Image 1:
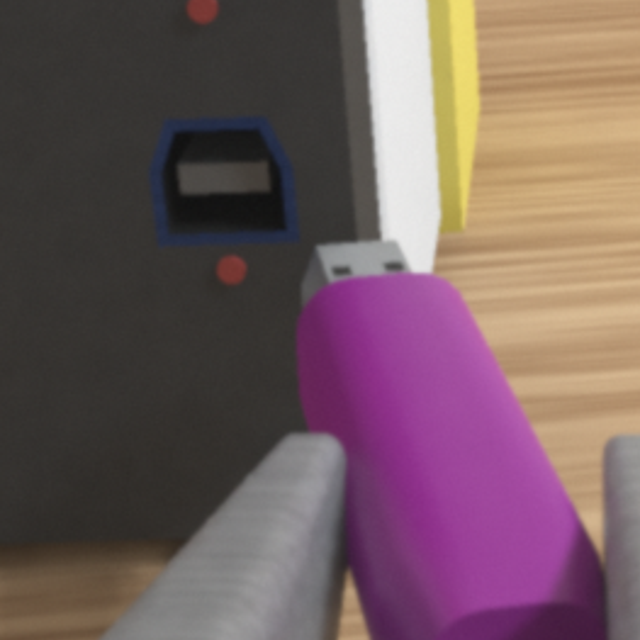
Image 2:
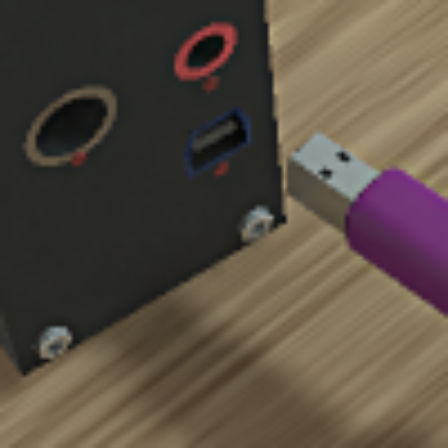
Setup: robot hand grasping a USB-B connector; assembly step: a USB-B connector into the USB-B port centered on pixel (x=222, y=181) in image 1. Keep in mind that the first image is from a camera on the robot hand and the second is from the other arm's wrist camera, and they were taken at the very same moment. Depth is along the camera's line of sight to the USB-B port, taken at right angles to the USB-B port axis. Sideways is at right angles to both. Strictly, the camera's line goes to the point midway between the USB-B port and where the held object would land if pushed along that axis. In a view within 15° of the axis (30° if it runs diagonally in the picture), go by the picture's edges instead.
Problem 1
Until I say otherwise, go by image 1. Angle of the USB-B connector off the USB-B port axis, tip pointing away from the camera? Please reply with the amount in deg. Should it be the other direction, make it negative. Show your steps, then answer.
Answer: Tip at (358, 290)
30 mm back along its center line: (431, 471)
If it were straight, that would be at (308, 501)
The difference has a component of 58.4 px closer to the camera
At about 15.5 px/mm, that's 58.4 / 15.5 = 3.8 mm
Its rear end leans asin(3.8 / 30) = 7° that way, so its tip points farther from the camera
So: 7
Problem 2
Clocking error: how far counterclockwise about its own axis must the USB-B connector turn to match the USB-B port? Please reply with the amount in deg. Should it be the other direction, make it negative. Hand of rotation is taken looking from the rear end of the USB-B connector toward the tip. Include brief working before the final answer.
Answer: Across its tip, its midline runs from (301, 295) to (414, 285)
Matched to the USB-B port, that would run from (301, 297) to (414, 284)
So it's rolled about 2° clockwise
So: 2
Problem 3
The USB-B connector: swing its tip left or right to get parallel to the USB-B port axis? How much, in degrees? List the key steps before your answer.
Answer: Tip at (358, 290)
30 mm back along its center line: (431, 471)
If it were straight, that would be at (308, 501)
The difference has a component of 106.0 px right
At about 17.6 px/mm, that's 106.0 / 17.6 = 6.0 mm
Its rear end leans asin(6.0 / 30) = 12° that way, so its tip points left
So: 12 deg right
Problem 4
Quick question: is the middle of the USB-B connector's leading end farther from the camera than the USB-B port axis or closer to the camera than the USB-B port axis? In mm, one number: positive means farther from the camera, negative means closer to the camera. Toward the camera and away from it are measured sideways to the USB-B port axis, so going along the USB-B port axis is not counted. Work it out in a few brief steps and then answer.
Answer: Image 1: tip at (358, 290), USB-B port at (222, 181)
Image 2: tip at (304, 159), USB-B port at (217, 140)
Let g be the gap along the axis, d the offset away from image 1's camera, and s the offset to the right in image 1
s ≈ 11.5 mm
In image 1 it looks 3.1 mm out along the axis: 0.38 g + 0.92 d - 0.09 s = 3.1
In image 2 it looks 9.5 mm out along the axis: 0.86 g + 0.39 d + 0.33 s = 9.5
Solving: g = 5.7 mm, d = 2.2 mm
So: 2.2
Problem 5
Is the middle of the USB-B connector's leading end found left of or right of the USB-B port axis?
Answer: Right
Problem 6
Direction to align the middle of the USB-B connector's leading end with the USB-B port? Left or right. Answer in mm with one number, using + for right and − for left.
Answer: -11.5
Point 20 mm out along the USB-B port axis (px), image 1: (172, 293)
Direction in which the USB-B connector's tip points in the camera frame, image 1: [-0.23, -0.35, 0.91]
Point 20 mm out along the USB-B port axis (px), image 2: (302, 244)
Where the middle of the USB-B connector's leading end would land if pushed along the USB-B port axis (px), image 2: (281, 132)
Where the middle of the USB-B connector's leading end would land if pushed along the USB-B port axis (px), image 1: (365, 259)
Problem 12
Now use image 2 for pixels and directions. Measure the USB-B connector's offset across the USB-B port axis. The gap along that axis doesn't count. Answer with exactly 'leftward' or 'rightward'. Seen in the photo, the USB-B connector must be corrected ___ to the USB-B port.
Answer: leftward
